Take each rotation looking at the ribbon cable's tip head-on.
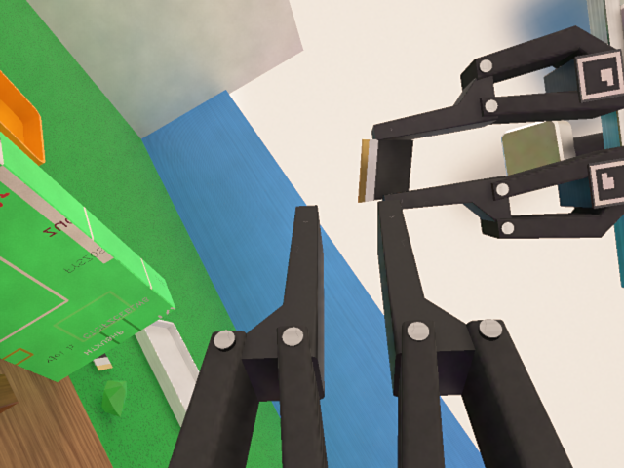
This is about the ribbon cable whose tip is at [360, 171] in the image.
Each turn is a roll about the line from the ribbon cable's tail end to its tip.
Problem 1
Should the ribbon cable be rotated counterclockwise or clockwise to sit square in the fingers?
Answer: counterclockwise
